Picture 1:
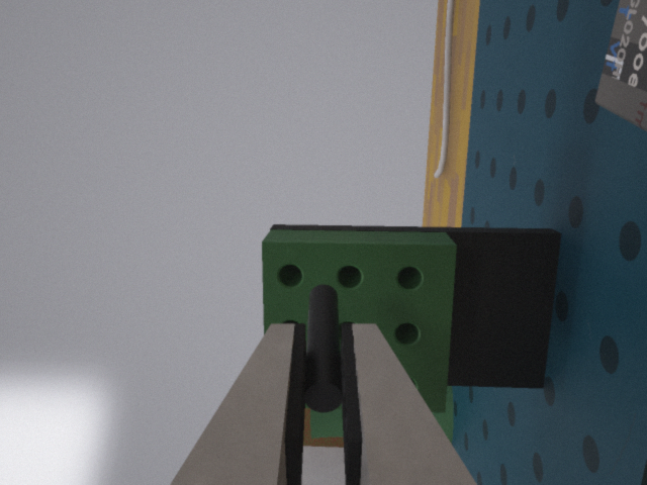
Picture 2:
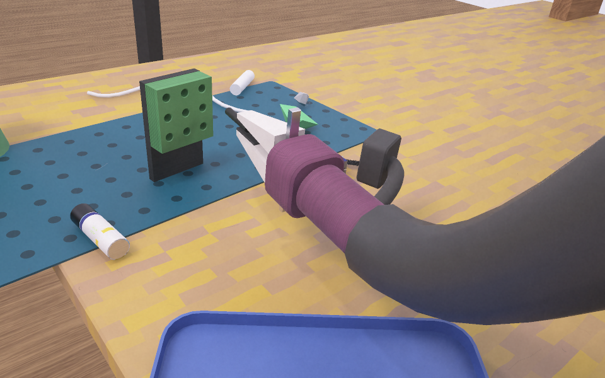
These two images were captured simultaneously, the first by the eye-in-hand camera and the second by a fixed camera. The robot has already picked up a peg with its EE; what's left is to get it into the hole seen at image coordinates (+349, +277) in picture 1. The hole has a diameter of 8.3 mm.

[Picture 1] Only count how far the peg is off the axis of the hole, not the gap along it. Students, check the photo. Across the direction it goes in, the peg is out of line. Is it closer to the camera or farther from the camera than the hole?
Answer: Closer
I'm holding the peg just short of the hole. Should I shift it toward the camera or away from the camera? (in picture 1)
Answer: I should shift it away from the camera.
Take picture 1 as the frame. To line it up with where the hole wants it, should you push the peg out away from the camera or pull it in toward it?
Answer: Push out
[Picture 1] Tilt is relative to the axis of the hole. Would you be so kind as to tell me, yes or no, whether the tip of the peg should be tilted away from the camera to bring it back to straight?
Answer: Yes
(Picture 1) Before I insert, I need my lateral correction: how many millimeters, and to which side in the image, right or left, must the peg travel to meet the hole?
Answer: 8 mm, right
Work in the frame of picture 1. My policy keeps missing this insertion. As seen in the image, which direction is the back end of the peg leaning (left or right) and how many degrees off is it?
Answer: Right, 4 degrees
